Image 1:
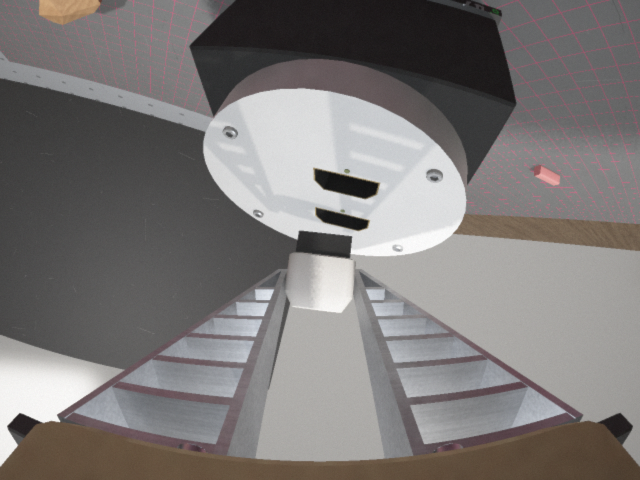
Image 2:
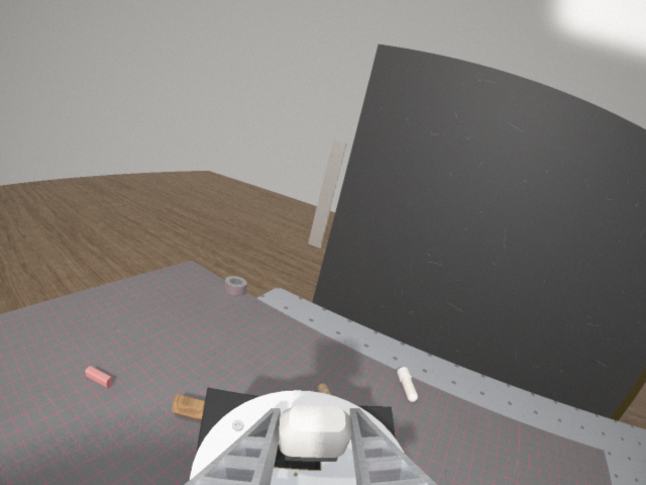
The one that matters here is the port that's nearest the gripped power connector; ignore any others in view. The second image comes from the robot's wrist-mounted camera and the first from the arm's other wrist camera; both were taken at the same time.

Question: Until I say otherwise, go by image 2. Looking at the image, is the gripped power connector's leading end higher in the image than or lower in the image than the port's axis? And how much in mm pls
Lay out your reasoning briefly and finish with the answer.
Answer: Leading end at (310, 450), port at (296, 457)
Gap along the axis ≈ 8.6 mm
Pushed straight in, it lands at (306, 454)
Its miss has a component of 3.6 px toward the top of the picture
Scale that way ≈ 1.97 px/mm
Offset = 3.6 / 1.97 = 1.8 mm
Answer: 1.8 mm higher
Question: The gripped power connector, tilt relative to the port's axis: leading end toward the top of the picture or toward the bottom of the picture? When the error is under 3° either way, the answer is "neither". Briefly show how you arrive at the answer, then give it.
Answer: Leading end at (310, 450)
30 mm back along its center line: (317, 420)
If it were straight, that would be at (329, 432)
The difference has a component of 11.7 px toward the top of the picture
At about 2.45 px/mm, that's 11.7 / 2.45 = 4.8 mm
Its back end leans asin(4.8 / 30) = 9° that way, so its leading end points toward the bottom of the picture
Answer: down
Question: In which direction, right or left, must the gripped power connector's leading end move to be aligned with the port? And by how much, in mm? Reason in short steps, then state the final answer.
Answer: Leading end at (310, 450), port at (296, 457)
Gap along the axis ≈ 8.6 mm
Pushed straight in, it lands at (306, 454)
Its miss has a component of 10.4 px right
Scale that way ≈ 2.13 px/mm
Offset = 10.4 / 2.13 = 4.9 mm
Answer: 4.9 mm left
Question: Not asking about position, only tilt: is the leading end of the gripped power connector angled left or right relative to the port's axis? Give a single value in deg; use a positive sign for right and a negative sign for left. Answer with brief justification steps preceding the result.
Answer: Leading end at (310, 450)
30 mm back along its center line: (317, 420)
If it were straight, that would be at (329, 432)
The difference has a component of 11.6 px left
At about 2.63 px/mm, that's 11.6 / 2.63 = 4.4 mm
Its back end leans asin(4.4 / 30) = 8° that way, so its leading end points right
Answer: 8
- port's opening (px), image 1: (341, 220)
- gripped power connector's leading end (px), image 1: (325, 236)
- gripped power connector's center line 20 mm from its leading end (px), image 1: (319, 282)
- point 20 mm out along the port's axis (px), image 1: (329, 262)
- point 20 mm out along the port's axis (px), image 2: (305, 447)
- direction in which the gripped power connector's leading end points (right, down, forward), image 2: [-0.11, 0.85, 0.51]
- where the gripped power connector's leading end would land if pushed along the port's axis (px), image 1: (330, 219)
